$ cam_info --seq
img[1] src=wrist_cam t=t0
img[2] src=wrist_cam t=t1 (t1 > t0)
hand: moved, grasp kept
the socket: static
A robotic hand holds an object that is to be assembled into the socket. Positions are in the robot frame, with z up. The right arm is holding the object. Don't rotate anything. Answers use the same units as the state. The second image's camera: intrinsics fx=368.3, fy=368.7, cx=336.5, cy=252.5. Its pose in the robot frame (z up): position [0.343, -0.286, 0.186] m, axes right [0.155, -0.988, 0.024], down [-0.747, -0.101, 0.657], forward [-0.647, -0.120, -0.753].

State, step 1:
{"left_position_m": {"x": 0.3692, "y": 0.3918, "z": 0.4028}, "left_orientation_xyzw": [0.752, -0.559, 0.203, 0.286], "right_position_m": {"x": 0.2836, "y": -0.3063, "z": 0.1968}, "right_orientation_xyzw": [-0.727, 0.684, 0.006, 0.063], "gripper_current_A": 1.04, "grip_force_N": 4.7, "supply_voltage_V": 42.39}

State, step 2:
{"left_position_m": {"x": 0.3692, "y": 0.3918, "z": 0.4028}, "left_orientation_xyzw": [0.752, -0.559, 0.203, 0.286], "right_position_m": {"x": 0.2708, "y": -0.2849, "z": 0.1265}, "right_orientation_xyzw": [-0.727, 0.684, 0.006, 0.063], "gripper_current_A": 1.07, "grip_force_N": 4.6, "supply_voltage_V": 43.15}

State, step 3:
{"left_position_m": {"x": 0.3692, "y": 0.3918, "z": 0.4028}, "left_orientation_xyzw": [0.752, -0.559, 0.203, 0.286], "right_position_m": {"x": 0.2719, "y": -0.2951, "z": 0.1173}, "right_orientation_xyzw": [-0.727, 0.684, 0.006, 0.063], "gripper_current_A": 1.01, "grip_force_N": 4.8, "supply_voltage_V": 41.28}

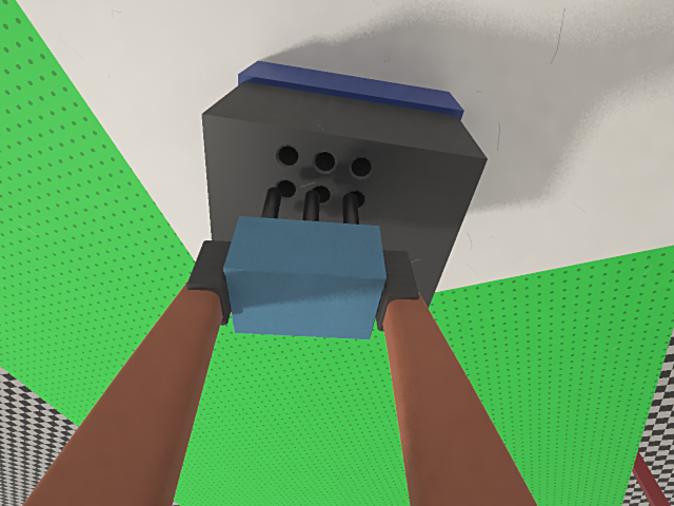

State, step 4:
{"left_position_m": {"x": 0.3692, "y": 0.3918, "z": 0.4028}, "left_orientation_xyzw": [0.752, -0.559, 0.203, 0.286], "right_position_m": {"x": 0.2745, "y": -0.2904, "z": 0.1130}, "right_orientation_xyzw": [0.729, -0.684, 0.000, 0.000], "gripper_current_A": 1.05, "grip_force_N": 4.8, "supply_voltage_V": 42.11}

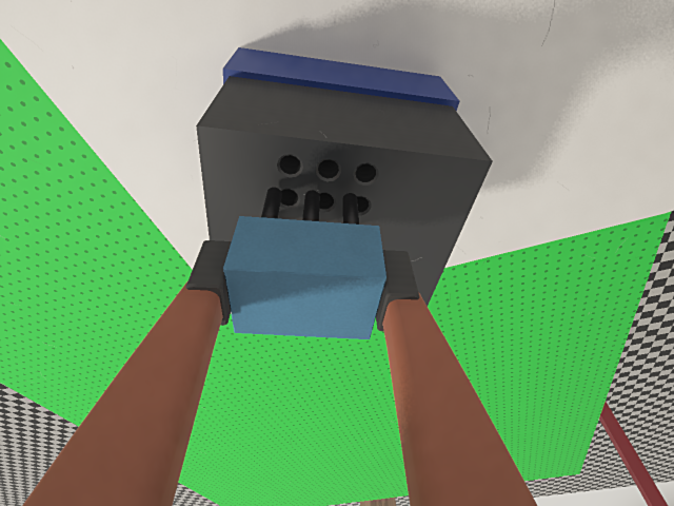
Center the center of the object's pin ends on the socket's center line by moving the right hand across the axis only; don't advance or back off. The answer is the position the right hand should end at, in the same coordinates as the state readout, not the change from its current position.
{"x": 0.2822, "y": -0.2942, "z": 0.1130}
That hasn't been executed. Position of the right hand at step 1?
{"x": 0.2836, "y": -0.3063, "z": 0.1968}
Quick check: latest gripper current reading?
1.05 A
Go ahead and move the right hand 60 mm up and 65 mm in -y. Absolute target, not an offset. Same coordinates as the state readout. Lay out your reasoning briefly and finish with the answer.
Now at {"x": 0.2745, "y": -0.2904, "z": 0.1130}
Move by {"x": 0.0000, "y": -0.0650, "z": 0.0600}
x: 0.2745 + 0.0000 = 0.2745
y: -0.2904 - 0.0650 = -0.3554
z: 0.1130 + 0.0600 = 0.1730
=> {"x": 0.2745, "y": -0.3554, "z": 0.1730}
